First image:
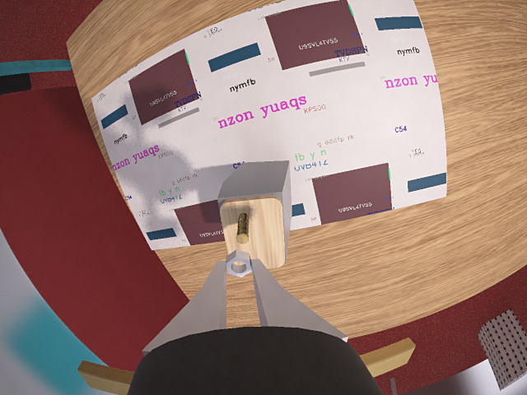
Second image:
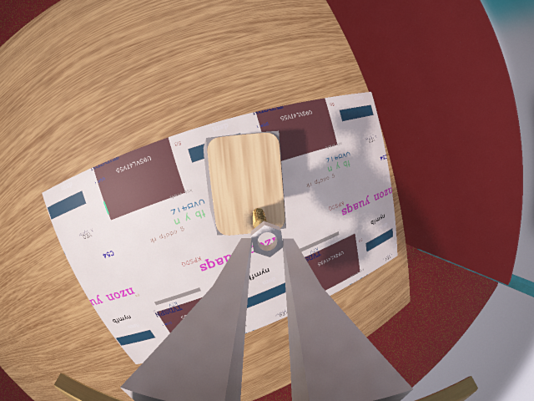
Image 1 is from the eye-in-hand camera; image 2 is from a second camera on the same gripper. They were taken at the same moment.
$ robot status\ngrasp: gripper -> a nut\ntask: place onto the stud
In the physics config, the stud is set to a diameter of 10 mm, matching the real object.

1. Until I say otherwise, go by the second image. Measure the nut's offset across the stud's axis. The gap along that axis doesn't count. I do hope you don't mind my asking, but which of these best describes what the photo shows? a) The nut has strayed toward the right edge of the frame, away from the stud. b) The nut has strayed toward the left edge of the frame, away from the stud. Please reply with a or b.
a

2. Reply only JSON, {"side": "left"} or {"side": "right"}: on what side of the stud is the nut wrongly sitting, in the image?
{"side": "right"}

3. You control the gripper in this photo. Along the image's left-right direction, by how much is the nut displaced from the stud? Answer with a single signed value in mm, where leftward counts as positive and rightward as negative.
-1.9 mm
